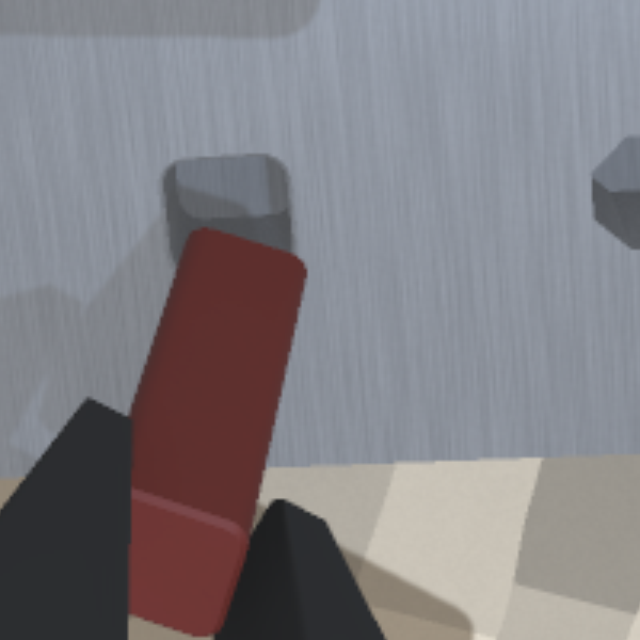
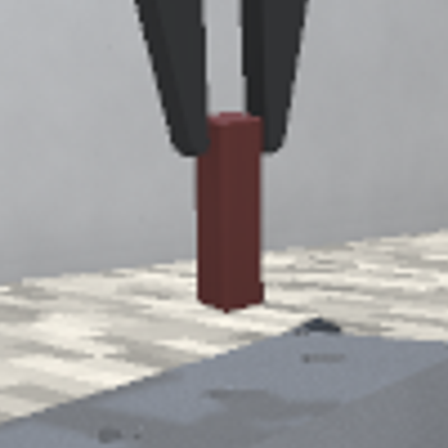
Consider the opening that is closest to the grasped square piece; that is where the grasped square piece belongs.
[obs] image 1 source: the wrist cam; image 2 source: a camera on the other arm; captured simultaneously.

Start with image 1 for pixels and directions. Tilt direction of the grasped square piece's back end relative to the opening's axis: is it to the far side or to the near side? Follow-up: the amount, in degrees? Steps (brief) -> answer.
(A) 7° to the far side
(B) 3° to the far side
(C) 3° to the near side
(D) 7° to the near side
Tip at (236, 289)
30 mm back along its center line: (185, 476)
If it were straight, that would be at (225, 444)
The difference has a component of 38.8 px to the far side
At about 11.09 px/mm, that's 38.8 / 11.09 = 3.5 mm
Its back end leans asin(3.5 / 30) = 7° that way, so its tip points to the near side
Final answer: A
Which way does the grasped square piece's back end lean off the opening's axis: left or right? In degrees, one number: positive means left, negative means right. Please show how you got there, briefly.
Tip at (236, 289)
30 mm back along its center line: (185, 476)
If it were straight, that would be at (225, 444)
The difference has a component of 37.1 px left
At about 12.49 px/mm, that's 37.1 / 12.49 = 3.0 mm
Its back end leans asin(3.0 / 30) = 6° that way, so its tip points right
Final answer: 6
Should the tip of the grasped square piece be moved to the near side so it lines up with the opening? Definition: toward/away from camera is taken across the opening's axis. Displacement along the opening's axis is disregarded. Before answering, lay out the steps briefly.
Image 1: tip at (236, 289), opening at (228, 217)
Image 2: tip at (230, 303), opening at (232, 391)
Let g be the gap along the axis, d the offset away from image 1's camera, and s the offset to the right in image 1
s ≈ 1.4 mm
In image 1 it looks 6.6 mm out along the axis: 0.38 g + 0.92 d - 0.01 s = 6.6
In image 2 it looks 19.7 mm out along the axis: 0.98 g - 0.15 d + 0.16 s = 19.7
Solving: g = 19.7 mm, d = -1.0 mm
Final answer: no
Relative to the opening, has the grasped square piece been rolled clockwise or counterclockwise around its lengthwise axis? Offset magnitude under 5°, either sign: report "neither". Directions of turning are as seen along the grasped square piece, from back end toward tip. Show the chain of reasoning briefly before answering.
Across its tip, its midline runs from (182, 272) to (291, 306)
Matched to the opening, that would run from (181, 289) to (293, 289)
So it's rolled about 20° clockwise
Final answer: clockwise
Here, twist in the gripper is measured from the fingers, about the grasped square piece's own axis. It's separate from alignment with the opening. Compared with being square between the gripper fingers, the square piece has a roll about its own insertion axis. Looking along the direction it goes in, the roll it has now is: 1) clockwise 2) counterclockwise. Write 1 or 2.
2
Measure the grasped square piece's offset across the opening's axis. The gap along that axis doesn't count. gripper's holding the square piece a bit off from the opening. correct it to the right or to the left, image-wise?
to the left
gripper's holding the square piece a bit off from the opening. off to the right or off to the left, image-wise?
to the right
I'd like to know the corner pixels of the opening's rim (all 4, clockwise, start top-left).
(160, 164), (284, 156), (295, 271), (172, 277)
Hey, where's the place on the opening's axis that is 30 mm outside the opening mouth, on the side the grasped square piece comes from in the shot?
(216, 346)
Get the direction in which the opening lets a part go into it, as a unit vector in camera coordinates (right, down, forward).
[0.15, -0.27, 0.95]
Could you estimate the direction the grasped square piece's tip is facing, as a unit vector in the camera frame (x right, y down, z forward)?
[0.25, -0.37, 0.89]
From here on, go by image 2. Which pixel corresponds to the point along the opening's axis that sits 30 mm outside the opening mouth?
(228, 258)
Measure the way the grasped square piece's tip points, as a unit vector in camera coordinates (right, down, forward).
[-0.01, 0.95, 0.30]
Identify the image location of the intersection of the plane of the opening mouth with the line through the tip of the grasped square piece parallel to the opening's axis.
(233, 390)
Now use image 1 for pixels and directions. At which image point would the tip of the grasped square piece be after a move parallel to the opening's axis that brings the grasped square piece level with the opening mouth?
(242, 209)
